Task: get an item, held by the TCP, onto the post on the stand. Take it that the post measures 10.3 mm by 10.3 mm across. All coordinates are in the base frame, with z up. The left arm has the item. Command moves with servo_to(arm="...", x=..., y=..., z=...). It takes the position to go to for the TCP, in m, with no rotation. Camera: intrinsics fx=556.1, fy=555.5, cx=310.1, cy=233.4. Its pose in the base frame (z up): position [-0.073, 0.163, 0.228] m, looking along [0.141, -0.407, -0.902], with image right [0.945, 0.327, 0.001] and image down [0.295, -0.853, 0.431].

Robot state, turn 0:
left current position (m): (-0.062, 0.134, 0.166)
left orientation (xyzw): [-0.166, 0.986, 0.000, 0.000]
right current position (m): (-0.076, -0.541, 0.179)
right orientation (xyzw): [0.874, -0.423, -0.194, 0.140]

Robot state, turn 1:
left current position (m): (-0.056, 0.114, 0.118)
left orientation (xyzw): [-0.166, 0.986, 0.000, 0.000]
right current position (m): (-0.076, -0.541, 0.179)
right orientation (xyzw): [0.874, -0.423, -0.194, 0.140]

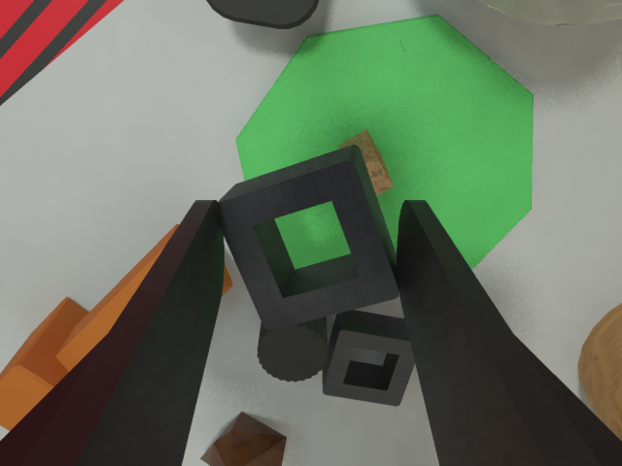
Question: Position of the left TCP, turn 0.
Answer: (-0.062, 0.134, 0.166)

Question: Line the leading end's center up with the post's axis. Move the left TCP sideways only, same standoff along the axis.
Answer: servo_to(arm="left", x=-0.041, y=0.119, z=0.118)

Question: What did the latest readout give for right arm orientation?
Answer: [0.874, -0.423, -0.194, 0.140]

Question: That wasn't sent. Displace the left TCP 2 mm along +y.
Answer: servo_to(arm="left", x=-0.056, y=0.116, z=0.118)
